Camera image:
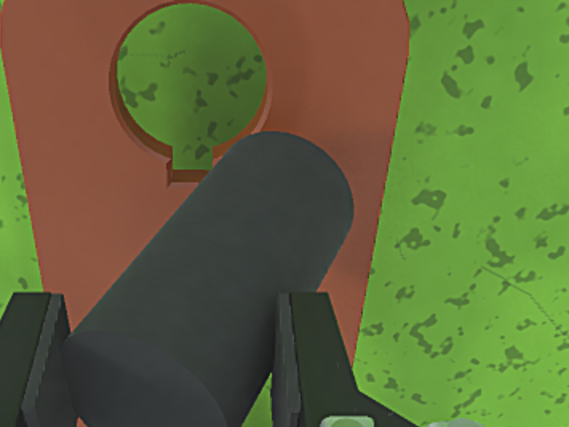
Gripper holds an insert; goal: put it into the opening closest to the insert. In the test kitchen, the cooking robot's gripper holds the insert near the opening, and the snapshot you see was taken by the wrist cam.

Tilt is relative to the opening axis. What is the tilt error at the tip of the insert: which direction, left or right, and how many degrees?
Right, 25°
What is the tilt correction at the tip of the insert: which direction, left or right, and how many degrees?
Left, 25°
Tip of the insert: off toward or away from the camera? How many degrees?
Toward, 5°
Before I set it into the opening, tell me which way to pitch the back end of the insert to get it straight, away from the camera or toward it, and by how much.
Toward the camera by 5°
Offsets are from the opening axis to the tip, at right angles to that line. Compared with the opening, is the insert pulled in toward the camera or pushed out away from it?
Pushed out
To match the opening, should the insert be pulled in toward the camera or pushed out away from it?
Pulled in
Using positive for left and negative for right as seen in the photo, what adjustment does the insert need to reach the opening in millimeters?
+18.7 mm
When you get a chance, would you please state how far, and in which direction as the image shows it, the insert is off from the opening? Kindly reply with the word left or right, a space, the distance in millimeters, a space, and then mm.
right 18.7 mm
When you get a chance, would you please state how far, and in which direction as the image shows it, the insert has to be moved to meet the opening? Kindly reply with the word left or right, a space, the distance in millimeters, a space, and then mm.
left 18.7 mm
